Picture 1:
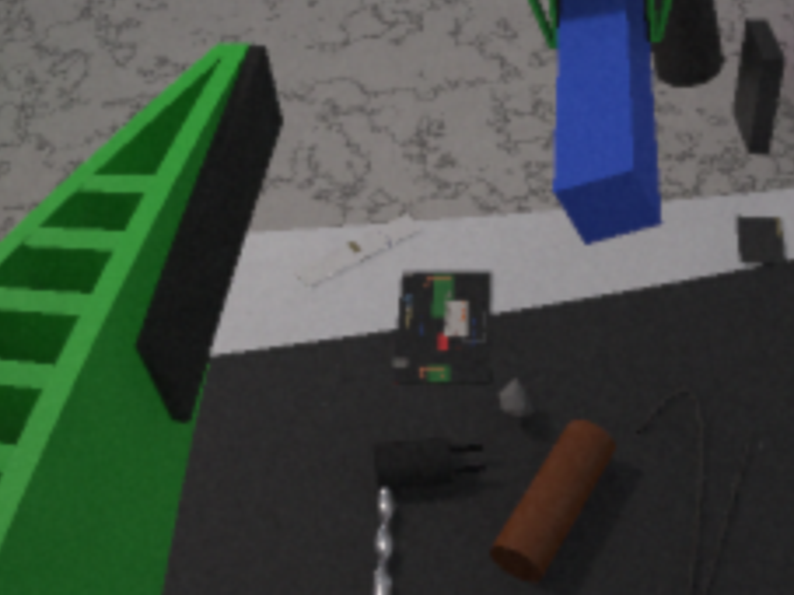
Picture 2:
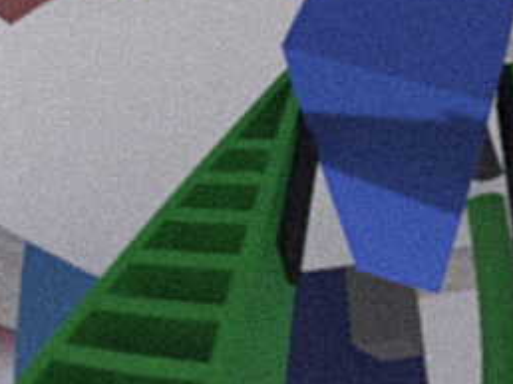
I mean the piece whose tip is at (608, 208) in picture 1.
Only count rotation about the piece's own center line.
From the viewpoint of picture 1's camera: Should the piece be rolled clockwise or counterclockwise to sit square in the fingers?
Clockwise
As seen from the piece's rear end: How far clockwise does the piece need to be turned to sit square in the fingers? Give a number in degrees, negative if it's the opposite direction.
-17
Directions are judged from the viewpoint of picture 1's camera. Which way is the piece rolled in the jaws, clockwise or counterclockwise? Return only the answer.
Counterclockwise
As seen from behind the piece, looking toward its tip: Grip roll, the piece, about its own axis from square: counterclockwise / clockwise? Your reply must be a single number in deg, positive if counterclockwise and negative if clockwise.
-17
